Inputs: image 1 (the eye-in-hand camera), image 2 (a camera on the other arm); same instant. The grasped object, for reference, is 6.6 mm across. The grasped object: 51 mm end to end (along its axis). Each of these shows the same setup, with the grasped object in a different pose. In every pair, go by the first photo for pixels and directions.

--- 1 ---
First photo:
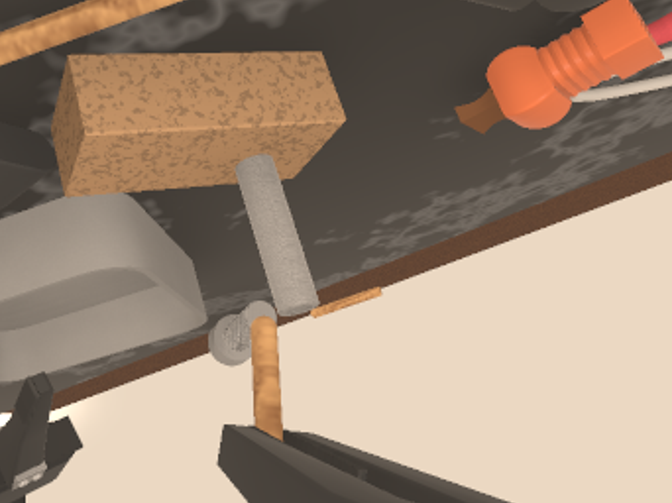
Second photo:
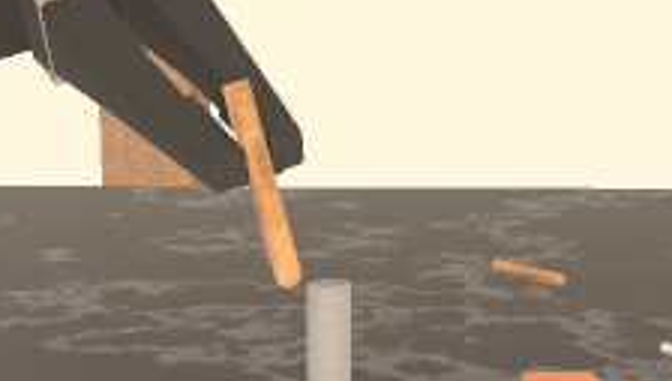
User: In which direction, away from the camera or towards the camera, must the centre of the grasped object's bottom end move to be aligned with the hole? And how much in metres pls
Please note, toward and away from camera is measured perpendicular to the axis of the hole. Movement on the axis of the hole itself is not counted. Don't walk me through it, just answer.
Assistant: away, 0.0052 m
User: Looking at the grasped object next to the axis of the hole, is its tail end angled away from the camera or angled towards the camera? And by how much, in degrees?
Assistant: towards, 9°
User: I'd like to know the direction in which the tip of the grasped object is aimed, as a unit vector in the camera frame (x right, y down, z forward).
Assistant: [0.02, -0.90, 0.44]

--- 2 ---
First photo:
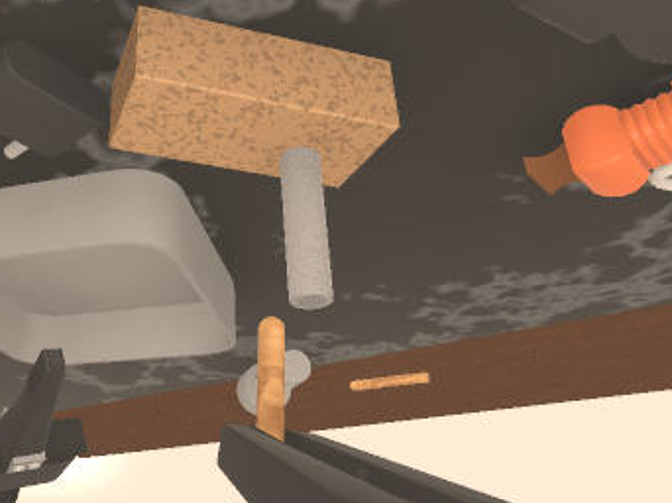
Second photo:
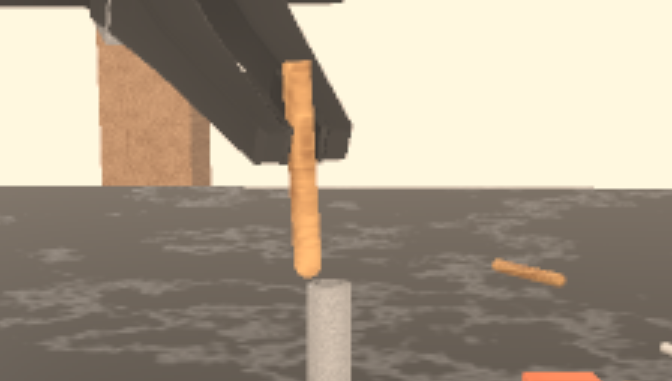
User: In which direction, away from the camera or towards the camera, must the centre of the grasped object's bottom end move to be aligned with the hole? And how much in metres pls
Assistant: towards, 0.0008 m
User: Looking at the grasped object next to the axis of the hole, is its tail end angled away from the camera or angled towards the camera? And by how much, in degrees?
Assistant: towards, 1°
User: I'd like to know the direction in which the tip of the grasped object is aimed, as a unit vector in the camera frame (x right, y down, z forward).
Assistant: [0.09, -0.89, 0.44]

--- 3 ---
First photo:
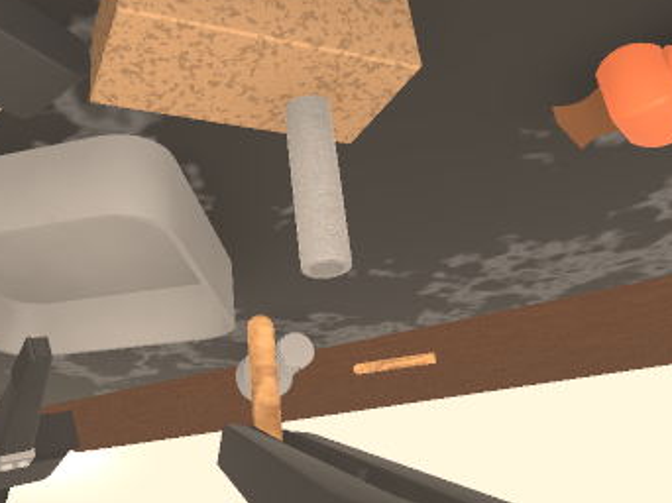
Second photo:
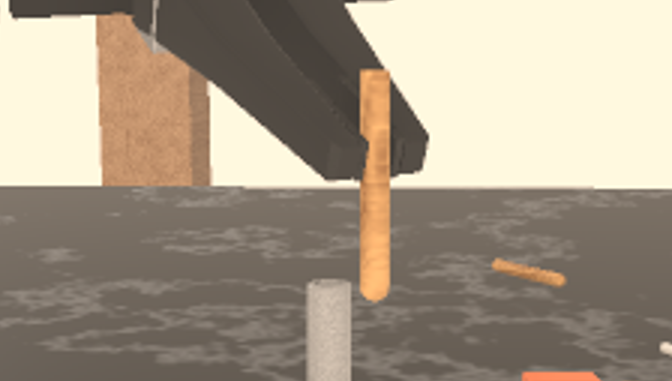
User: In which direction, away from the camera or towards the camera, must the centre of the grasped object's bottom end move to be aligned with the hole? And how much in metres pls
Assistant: towards, 0.0230 m
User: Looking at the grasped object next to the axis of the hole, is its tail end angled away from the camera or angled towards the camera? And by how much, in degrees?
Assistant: 0°
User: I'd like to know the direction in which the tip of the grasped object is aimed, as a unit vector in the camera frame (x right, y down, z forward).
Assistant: [-0.01, -0.90, 0.43]

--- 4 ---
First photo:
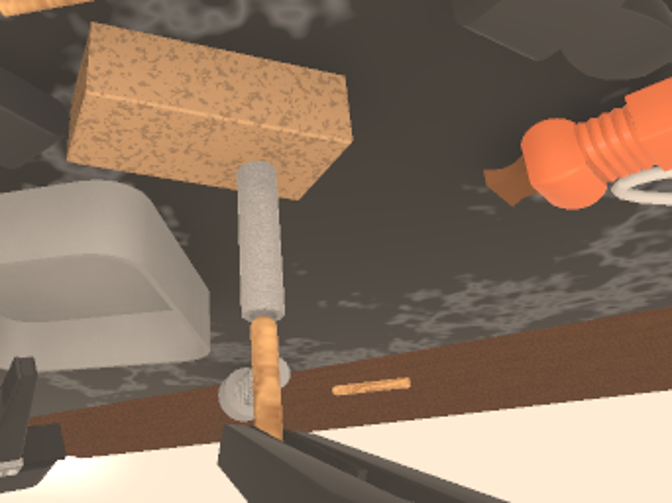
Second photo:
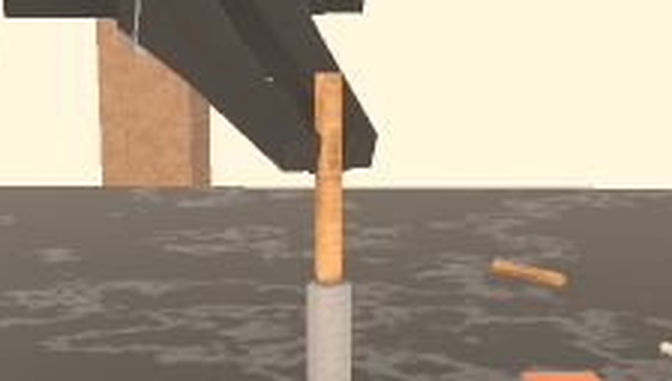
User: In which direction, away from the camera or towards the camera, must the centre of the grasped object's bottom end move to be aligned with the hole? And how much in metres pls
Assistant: 0.0000 m
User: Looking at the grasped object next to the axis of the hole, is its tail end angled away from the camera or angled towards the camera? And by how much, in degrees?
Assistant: 0°
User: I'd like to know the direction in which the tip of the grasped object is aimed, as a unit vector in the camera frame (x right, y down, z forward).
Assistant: [0.02, -0.90, 0.44]
